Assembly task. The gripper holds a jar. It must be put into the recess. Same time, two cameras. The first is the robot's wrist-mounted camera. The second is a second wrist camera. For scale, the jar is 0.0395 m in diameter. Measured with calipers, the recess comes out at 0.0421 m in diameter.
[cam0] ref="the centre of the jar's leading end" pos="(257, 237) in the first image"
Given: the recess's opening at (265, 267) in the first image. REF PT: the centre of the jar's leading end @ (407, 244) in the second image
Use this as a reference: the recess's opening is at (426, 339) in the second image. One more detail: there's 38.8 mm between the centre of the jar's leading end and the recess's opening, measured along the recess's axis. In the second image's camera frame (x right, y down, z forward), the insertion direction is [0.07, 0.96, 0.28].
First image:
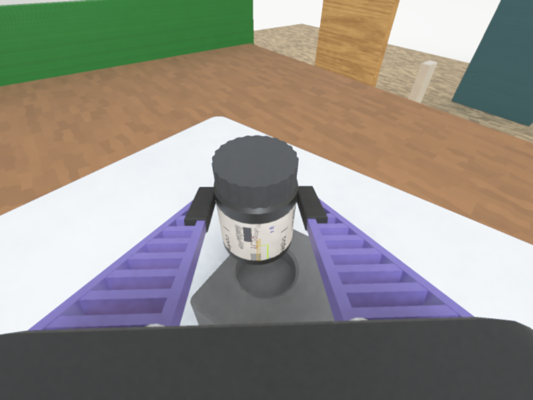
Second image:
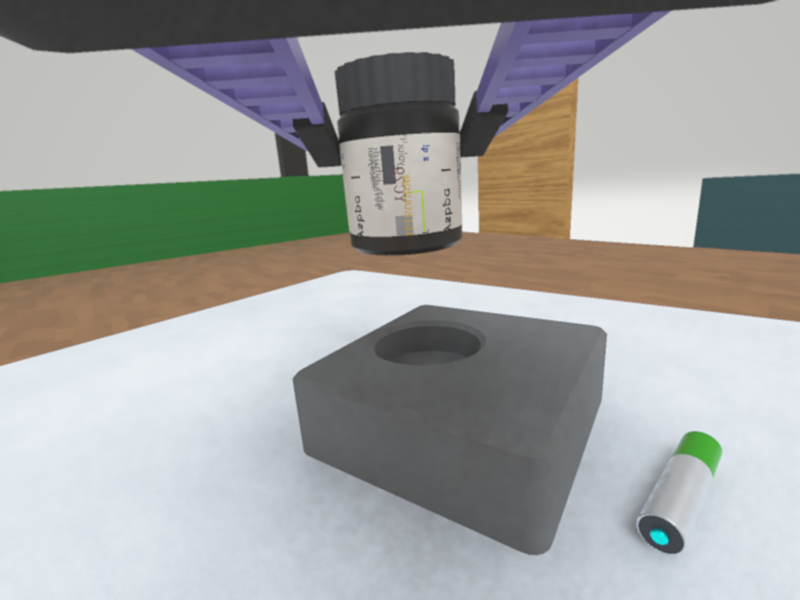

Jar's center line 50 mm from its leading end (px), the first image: (255, 168)
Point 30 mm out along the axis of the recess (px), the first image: (266, 239)
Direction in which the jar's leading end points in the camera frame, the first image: [-0.01, 0.71, 0.71]
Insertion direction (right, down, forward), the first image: [-0.02, 0.73, 0.68]
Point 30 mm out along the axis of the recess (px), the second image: (422, 265)
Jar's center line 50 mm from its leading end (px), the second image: (395, 89)
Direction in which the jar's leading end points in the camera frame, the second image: [0.08, 0.95, 0.31]
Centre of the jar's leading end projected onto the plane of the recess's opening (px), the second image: (413, 345)
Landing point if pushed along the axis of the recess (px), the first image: (257, 273)
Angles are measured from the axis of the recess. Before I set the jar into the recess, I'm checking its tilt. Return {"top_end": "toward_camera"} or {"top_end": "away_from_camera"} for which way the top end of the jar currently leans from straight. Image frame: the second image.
{"top_end": "toward_camera"}
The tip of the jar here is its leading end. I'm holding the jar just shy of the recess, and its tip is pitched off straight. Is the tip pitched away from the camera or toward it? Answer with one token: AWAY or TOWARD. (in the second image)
AWAY
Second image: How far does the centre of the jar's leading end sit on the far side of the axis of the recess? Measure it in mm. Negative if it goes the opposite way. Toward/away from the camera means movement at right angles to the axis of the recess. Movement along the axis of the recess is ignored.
-5
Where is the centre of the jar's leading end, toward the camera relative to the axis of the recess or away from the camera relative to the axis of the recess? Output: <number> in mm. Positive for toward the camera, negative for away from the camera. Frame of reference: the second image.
5
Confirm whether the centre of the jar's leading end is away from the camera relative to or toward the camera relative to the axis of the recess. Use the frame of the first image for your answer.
Toward
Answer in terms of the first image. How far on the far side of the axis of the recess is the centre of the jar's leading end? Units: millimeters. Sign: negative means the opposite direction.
-5
